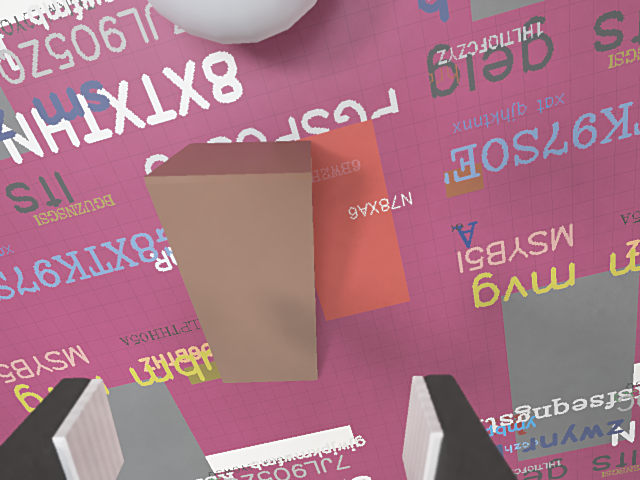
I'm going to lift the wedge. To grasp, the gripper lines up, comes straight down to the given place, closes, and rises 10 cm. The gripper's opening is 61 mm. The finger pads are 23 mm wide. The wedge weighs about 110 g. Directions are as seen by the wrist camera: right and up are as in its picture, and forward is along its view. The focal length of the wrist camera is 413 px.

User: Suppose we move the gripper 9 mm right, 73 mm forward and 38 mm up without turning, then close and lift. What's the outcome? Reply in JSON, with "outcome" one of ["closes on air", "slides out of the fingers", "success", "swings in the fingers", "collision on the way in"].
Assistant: {"outcome": "collision on the way in"}
